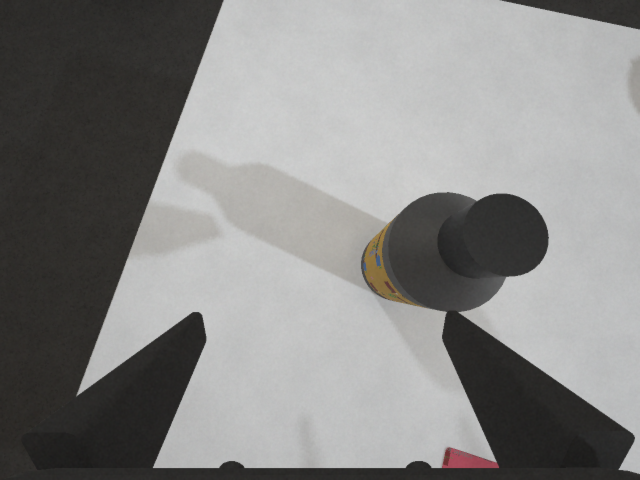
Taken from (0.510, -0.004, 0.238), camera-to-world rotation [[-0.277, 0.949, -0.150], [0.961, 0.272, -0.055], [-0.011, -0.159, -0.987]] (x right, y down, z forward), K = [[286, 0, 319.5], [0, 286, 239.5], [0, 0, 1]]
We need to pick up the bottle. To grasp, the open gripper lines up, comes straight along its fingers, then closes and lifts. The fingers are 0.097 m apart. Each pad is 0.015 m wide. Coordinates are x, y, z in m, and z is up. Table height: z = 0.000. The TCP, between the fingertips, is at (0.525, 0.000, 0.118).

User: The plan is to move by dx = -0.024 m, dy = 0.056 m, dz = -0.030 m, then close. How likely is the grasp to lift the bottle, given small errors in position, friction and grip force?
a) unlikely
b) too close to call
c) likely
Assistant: a

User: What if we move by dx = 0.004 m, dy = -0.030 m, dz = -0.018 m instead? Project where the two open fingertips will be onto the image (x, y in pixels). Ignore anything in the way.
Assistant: (157, 310) and (362, 308)

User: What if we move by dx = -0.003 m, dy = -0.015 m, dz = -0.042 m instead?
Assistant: (212, 303) and (387, 302)

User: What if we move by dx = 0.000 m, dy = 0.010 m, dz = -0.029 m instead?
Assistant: (245, 324) and (438, 322)

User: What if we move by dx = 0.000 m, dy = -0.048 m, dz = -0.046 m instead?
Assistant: (158, 291) and (327, 290)
